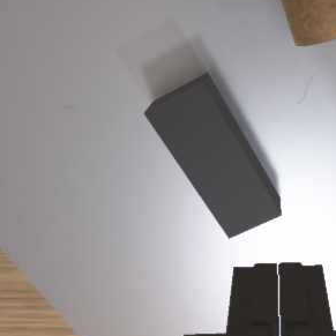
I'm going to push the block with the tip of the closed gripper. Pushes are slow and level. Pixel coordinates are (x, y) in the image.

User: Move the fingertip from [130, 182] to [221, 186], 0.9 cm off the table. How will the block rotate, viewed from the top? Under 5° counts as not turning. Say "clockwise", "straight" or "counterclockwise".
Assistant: counterclockwise
